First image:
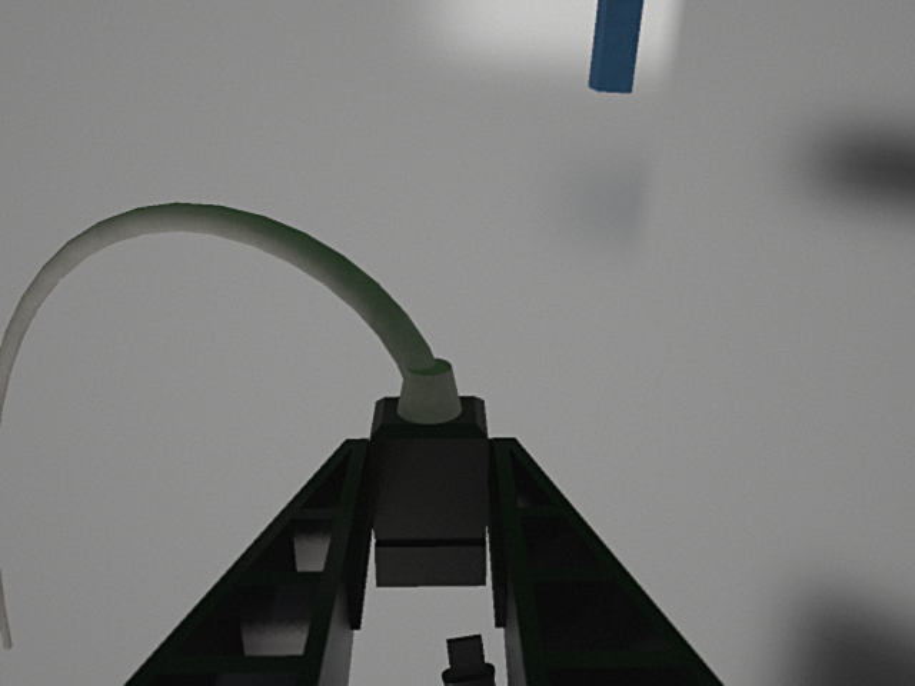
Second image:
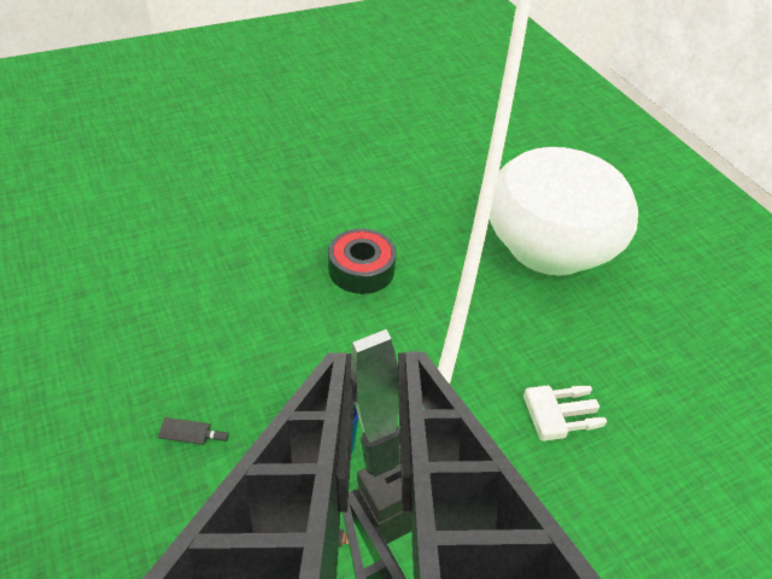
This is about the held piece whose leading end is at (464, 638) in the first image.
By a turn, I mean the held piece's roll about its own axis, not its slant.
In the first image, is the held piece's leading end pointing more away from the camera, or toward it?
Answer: toward

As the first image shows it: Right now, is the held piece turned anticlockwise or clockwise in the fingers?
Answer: clockwise
